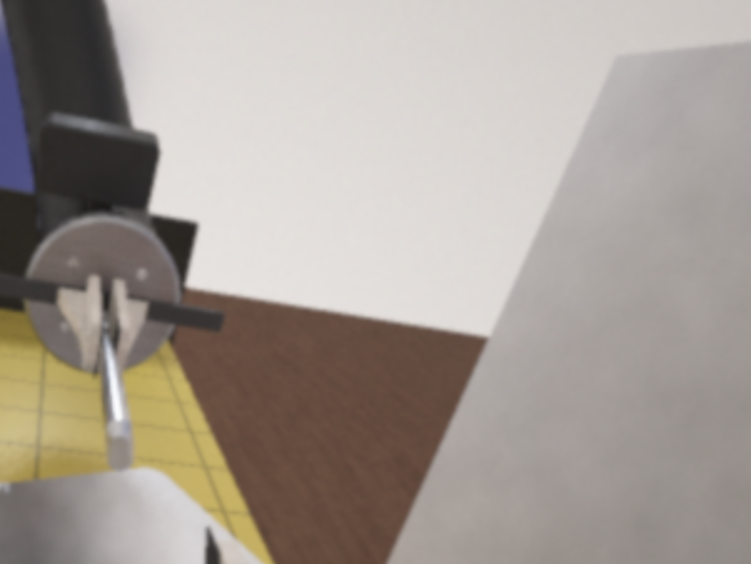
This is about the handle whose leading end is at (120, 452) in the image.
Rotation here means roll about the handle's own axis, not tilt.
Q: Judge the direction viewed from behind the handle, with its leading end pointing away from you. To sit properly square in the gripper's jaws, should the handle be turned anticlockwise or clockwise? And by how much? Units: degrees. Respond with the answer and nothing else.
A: Anticlockwise, 14°
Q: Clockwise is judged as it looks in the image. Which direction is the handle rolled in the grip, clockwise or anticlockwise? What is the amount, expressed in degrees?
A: Anticlockwise, 14°
